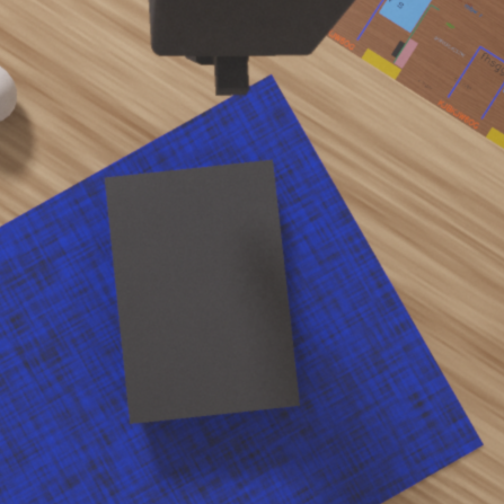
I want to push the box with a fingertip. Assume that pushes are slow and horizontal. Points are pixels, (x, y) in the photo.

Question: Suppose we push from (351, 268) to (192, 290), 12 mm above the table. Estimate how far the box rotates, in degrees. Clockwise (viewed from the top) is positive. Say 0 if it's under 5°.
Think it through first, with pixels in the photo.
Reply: In the photo, it goes mostly left.
The center of mass is at (202, 289).
The push's line passes through the center of mass.
Pushing left, through the center of mass, slides it with almost no turn.
Answer: 0
